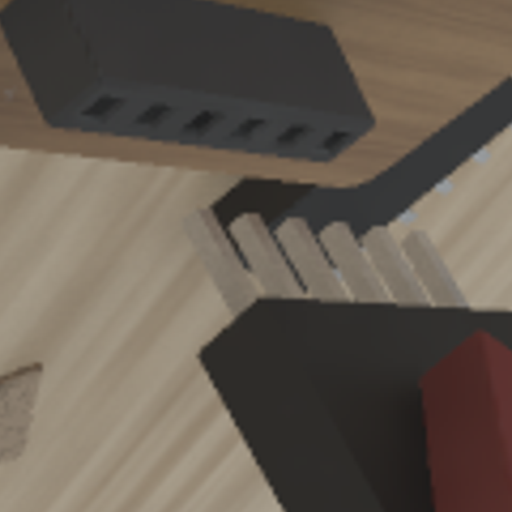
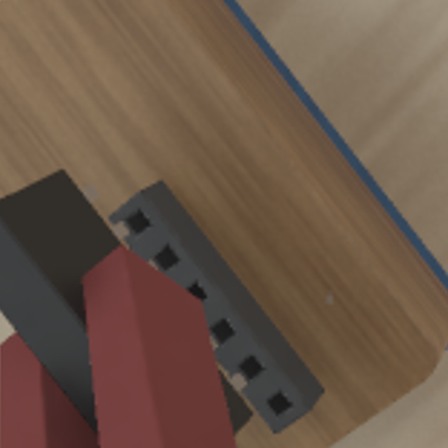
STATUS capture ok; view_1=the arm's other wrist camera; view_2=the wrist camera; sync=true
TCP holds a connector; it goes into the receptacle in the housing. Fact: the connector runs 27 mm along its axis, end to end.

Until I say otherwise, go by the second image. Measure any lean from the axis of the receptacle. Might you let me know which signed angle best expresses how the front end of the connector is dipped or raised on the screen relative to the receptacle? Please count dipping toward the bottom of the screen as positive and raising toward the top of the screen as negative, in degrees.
-3°

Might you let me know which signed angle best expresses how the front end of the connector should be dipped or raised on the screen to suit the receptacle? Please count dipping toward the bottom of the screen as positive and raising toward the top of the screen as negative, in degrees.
+3°

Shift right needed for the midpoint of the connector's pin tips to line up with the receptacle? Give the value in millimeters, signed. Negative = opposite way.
3.1

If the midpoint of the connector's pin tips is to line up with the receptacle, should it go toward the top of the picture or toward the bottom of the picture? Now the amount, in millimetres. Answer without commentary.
Down, 4.1 mm

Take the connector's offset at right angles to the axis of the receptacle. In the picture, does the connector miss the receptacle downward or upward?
It misses upward in the picture.

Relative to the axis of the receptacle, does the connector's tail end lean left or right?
Left

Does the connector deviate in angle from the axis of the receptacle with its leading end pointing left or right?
Right

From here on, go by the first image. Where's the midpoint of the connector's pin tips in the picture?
(310, 227)

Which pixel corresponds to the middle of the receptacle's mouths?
(224, 127)

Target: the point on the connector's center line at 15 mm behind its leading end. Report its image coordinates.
(417, 412)

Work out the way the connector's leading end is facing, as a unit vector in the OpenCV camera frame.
[-0.47, -0.85, 0.24]

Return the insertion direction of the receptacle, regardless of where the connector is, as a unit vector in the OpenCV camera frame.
[-0.41, -0.89, 0.19]

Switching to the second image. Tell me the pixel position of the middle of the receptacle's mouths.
(208, 313)

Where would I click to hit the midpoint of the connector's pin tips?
(164, 287)

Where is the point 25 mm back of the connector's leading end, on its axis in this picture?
(78, 353)

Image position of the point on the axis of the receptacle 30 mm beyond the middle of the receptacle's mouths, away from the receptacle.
(130, 379)

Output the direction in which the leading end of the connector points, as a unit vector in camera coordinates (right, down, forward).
[0.40, -0.33, 0.85]

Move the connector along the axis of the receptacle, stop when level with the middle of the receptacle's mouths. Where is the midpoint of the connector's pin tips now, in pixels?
(181, 275)

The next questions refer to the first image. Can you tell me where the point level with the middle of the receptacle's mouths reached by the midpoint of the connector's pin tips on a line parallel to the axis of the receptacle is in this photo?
(267, 136)

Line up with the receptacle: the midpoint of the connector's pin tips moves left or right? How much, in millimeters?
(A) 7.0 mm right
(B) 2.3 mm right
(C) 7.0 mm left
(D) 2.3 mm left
D

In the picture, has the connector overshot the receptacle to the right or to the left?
It has overshot to the right.

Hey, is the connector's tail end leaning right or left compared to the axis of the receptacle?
Right

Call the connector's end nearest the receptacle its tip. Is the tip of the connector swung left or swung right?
It's swung left.
